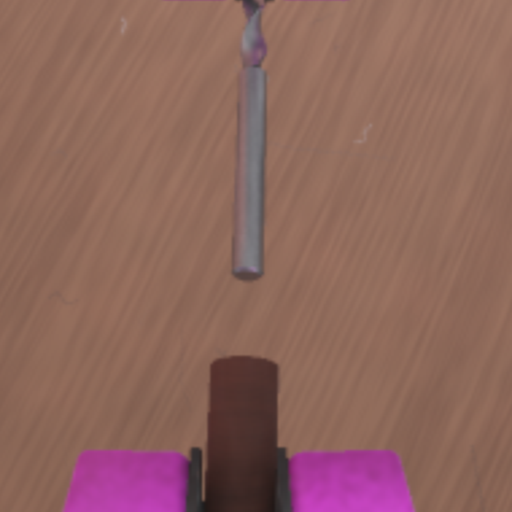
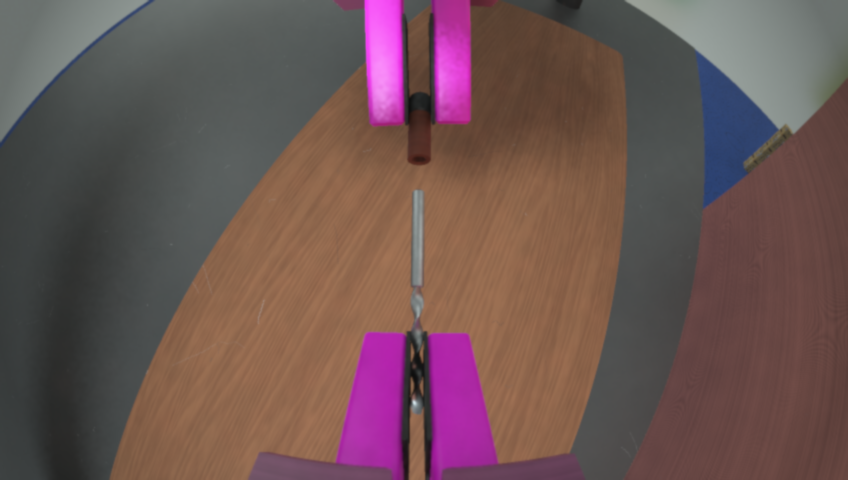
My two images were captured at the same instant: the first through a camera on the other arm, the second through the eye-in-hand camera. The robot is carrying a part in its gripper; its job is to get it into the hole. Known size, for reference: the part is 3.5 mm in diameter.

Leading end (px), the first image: (247, 276)
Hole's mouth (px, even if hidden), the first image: (244, 366)
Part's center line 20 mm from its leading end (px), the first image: (251, 118)
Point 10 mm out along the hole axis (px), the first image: (247, 276)
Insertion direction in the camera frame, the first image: [-0.03, 0.85, -0.53]
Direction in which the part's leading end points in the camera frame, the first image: [-0.03, 0.85, -0.53]
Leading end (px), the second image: (418, 191)
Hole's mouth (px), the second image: (419, 159)
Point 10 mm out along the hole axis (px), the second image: (418, 191)
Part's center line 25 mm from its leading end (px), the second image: (417, 281)
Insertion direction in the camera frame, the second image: [0.00, -0.95, 0.30]
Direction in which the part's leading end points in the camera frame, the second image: [0.00, -0.95, 0.30]
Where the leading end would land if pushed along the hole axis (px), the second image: (419, 159)
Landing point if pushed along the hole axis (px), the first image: (244, 366)
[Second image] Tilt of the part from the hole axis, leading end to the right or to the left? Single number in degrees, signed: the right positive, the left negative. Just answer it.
0
